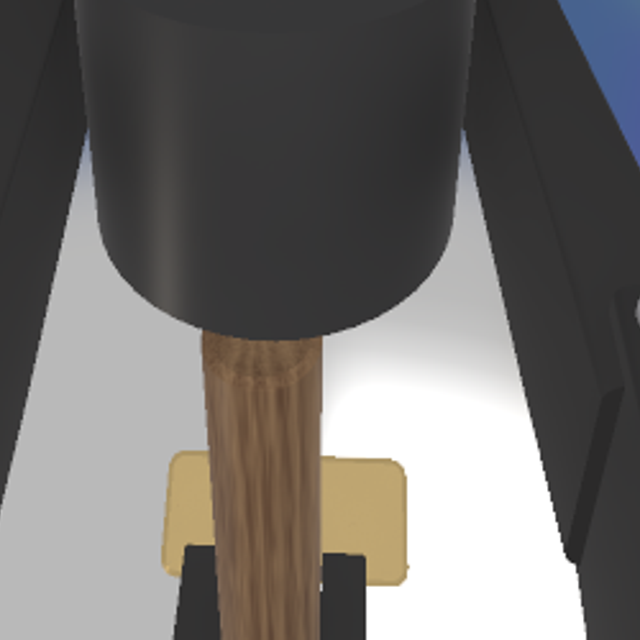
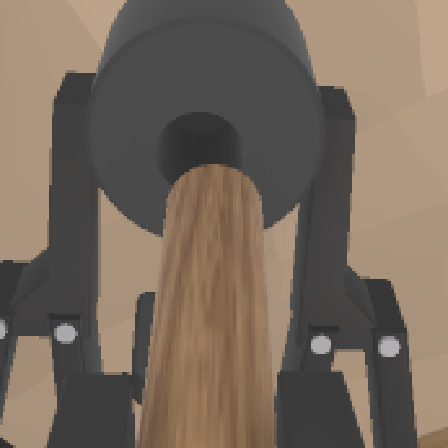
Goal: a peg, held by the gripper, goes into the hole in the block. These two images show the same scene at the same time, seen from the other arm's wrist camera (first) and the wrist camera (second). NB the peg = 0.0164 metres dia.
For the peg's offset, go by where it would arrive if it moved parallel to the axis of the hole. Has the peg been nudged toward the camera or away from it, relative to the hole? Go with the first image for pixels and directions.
Toward it
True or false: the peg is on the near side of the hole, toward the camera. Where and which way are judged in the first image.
True
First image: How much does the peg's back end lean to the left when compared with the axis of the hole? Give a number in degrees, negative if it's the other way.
-0.7
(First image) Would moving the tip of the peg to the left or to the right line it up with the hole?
Right
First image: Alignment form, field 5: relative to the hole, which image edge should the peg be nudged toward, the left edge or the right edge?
Right edge
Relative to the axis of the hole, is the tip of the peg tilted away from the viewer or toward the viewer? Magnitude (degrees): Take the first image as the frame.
Toward, 0.1°
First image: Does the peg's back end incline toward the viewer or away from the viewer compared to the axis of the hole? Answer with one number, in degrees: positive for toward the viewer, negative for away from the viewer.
-0.1
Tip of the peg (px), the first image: x=261, y=331
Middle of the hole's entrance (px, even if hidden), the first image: x=282, y=214
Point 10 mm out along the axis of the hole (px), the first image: x=282, y=271
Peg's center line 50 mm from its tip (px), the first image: x=268, y=553
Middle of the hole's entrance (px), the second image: x=199, y=154
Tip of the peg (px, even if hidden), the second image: x=214, y=205
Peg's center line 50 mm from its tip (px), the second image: x=209, y=365
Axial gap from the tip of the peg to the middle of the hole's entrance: 1.96 cm
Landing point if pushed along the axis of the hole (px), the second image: x=214, y=162
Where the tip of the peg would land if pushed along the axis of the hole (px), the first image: x=260, y=223
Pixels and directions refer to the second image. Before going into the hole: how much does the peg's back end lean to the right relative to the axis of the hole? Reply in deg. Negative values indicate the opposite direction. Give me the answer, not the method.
-0.7
